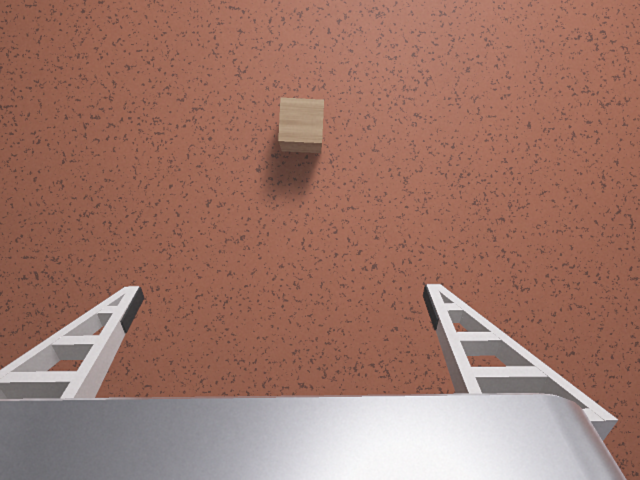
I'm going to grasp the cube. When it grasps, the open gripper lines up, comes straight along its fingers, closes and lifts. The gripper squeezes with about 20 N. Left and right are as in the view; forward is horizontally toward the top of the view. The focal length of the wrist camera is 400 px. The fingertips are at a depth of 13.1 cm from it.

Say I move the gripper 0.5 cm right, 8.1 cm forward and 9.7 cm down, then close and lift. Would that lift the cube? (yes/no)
no

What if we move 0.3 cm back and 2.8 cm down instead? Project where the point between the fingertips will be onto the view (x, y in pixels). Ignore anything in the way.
(289, 289)

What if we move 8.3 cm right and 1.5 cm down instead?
(513, 286)

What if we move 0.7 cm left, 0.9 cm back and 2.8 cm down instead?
(271, 306)

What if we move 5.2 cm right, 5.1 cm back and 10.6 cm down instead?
(385, 356)
